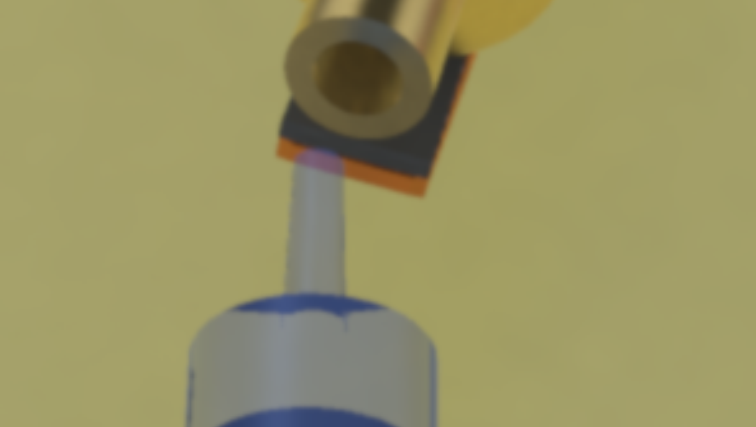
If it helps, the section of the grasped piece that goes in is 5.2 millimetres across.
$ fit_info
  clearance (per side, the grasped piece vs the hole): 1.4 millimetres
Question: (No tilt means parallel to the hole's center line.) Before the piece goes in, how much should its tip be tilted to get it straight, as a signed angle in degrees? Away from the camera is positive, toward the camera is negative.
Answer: +8°
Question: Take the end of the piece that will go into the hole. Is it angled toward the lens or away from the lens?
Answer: Toward the lens
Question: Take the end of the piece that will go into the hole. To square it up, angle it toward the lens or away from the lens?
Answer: Away from the lens
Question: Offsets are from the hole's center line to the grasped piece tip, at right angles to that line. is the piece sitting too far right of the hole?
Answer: no
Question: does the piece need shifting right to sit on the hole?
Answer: yes
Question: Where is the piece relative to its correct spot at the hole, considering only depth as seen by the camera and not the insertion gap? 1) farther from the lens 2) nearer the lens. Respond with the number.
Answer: 1
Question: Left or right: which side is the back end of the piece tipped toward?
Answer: Right
